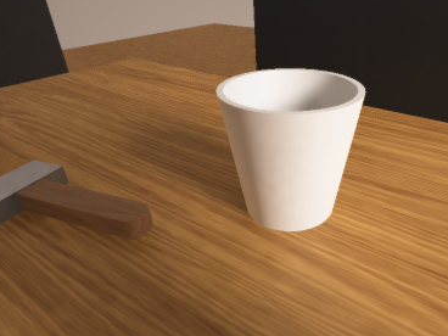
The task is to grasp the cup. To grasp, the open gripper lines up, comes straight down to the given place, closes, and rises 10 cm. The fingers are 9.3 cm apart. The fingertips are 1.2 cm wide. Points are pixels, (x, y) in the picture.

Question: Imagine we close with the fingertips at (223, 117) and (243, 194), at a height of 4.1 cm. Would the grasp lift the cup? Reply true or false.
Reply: false
